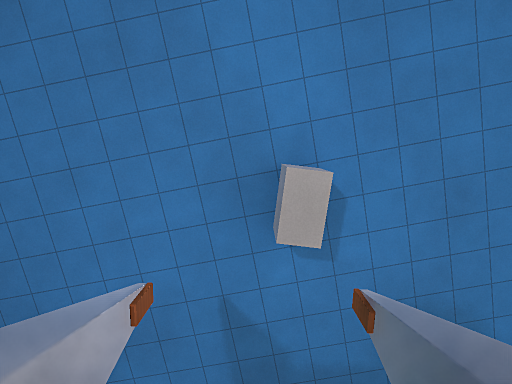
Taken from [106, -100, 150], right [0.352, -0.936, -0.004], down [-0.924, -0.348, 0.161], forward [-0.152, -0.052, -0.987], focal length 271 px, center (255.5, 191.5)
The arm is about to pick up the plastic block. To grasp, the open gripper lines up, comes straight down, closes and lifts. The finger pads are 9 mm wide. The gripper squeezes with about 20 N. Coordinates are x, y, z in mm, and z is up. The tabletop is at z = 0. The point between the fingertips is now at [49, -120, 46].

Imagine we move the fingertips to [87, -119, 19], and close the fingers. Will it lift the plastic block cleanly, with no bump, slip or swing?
Yes

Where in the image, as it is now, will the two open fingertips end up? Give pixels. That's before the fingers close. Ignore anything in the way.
[195, 195] and [361, 200]

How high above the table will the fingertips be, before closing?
19 mm

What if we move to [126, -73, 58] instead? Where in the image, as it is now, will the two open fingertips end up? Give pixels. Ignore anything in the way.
[70, 53] and [328, 61]

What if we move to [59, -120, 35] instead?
[169, 259] and [352, 264]

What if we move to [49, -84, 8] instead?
[118, 233] and [268, 237]

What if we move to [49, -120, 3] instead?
[182, 252] and [326, 256]
